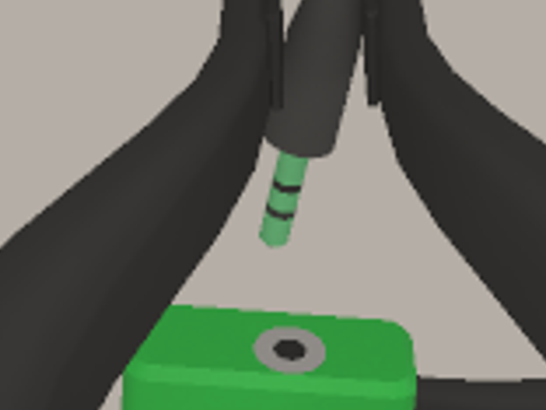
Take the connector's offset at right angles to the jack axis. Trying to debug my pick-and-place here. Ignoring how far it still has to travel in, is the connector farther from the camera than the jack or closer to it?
Farther
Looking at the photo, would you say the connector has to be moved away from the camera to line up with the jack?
No
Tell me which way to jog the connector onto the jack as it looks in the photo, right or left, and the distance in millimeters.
Right, 3 millimeters
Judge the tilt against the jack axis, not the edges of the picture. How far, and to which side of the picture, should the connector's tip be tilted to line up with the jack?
8° to the right
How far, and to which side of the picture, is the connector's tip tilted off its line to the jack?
8° to the left
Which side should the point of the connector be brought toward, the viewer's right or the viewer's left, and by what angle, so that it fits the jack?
The viewer's right, 8°
